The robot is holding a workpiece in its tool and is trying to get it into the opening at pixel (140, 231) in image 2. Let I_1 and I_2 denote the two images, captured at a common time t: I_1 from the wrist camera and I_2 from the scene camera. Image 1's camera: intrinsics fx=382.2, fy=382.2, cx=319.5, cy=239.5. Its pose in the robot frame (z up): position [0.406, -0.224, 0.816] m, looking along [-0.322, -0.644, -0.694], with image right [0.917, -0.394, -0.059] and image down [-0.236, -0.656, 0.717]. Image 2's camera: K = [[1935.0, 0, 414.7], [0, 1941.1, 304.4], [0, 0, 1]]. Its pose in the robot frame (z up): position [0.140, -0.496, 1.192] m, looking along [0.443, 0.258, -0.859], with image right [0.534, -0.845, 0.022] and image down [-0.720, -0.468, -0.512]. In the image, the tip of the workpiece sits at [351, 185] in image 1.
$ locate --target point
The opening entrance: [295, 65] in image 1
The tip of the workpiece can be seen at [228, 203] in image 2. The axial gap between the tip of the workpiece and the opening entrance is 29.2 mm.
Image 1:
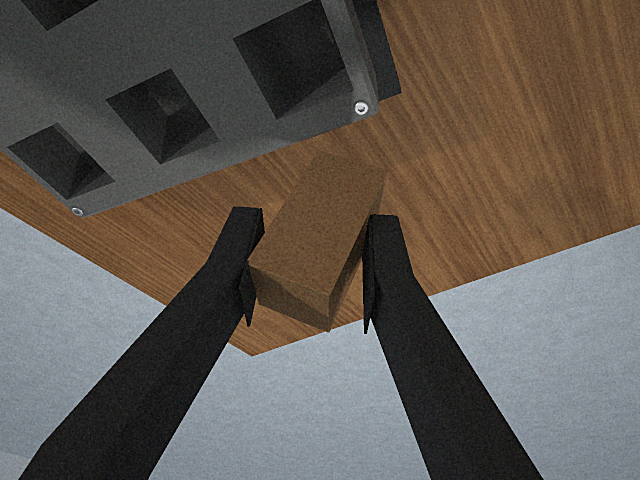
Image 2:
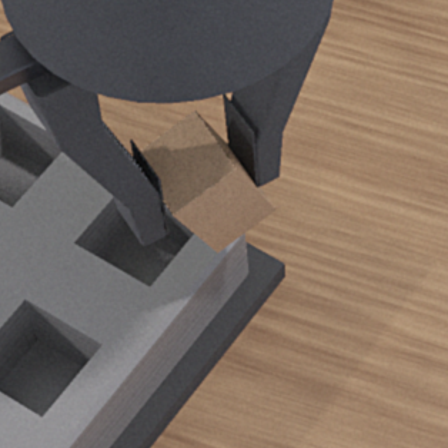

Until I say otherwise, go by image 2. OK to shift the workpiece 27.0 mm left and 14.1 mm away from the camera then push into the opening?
No. Tilt the workpiece's tail end 15.1 deg right and 15.9 deg away from the camera, pivoting on its tip. Turn it 24.5 deg counterclockwise, as seen from its tail end. Then make that move, and push it straight in.
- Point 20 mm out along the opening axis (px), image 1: [288, 94]
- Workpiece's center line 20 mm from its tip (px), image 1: [325, 233]
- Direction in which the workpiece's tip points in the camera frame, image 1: [0.40, -0.75, 0.53]
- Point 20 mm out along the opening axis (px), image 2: [133, 194]
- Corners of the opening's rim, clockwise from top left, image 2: [130, 177], [205, 220], [150, 287], [73, 243]
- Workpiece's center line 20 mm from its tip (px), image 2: [208, 184]
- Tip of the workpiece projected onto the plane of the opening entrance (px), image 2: [233, 257]
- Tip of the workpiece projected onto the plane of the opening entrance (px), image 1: [351, 135]
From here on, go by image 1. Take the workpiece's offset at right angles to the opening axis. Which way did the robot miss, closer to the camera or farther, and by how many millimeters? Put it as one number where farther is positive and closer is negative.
+22.0 mm
